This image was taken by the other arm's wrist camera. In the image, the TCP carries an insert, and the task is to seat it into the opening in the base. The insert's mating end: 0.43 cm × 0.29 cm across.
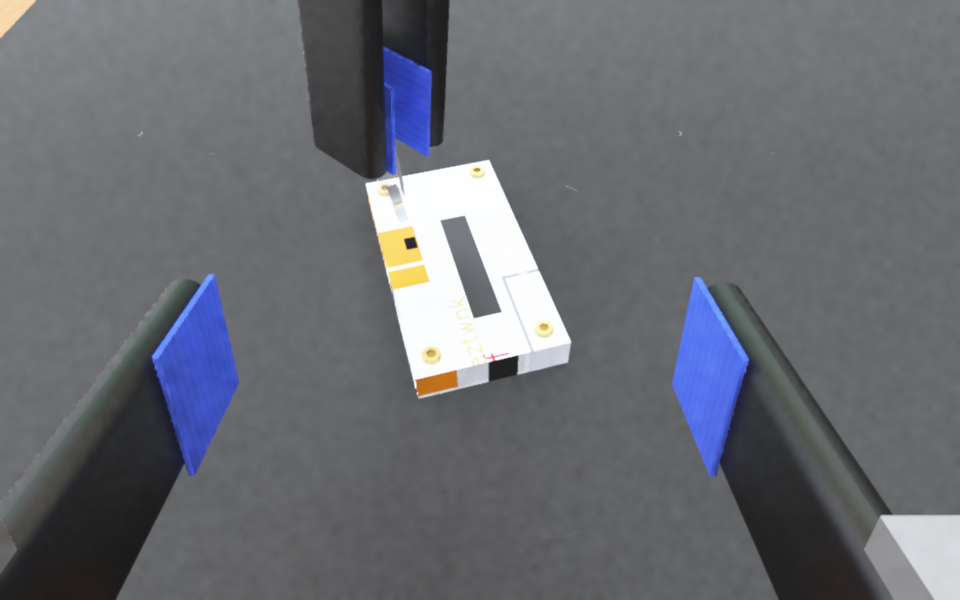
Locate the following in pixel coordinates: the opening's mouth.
(410,243)
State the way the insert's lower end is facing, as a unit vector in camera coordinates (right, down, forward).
[0.23, 0.82, 0.53]
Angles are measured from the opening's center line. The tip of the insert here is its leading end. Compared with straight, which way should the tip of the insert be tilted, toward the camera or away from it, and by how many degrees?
Away from the camera, 19°
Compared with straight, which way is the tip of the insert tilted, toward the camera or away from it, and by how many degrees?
Toward the camera, 19°
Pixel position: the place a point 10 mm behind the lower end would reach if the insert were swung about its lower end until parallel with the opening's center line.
(399,192)
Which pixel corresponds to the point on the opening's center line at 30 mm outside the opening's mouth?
(399,162)
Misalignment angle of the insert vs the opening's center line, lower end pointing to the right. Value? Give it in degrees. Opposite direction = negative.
9
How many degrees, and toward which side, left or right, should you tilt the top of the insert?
9 degrees, right
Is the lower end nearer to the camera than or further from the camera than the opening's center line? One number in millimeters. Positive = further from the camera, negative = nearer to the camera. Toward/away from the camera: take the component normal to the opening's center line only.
-1.0
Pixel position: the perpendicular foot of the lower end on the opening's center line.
(407,216)
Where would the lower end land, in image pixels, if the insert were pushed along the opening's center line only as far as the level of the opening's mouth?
(407,246)
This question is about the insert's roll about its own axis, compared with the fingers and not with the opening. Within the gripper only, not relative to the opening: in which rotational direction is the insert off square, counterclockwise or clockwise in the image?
Clockwise
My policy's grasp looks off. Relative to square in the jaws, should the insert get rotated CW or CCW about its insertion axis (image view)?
CCW
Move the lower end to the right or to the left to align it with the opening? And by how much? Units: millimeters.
1.2 mm right
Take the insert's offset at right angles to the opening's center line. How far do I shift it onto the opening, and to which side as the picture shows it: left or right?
1.2 mm to the right
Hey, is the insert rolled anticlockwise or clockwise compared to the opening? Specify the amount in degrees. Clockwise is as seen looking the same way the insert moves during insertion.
4 degrees anticlockwise
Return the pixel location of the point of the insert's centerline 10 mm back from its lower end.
(392,187)
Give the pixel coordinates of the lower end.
(403,219)
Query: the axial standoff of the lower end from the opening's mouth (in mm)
10.7
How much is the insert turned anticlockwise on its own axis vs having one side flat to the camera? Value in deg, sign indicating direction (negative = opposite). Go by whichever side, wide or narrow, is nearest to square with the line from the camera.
4
